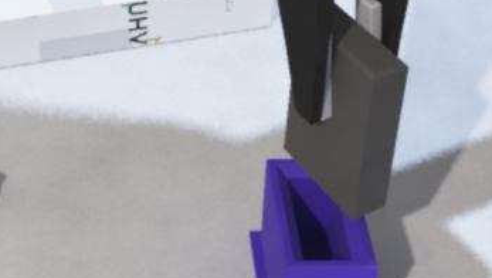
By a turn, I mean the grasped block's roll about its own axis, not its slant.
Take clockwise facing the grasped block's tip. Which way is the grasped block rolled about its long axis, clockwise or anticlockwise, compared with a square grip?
clockwise
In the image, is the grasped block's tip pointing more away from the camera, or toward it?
away
